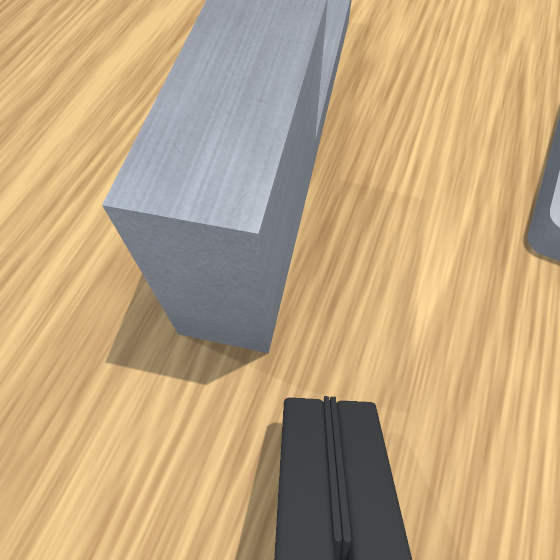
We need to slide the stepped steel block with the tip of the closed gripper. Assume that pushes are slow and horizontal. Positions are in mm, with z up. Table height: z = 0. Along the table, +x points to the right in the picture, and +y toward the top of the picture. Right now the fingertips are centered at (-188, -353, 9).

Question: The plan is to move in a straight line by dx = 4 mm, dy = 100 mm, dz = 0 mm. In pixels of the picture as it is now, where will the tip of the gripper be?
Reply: (323, 137)

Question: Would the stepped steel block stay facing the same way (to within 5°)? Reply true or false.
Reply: true
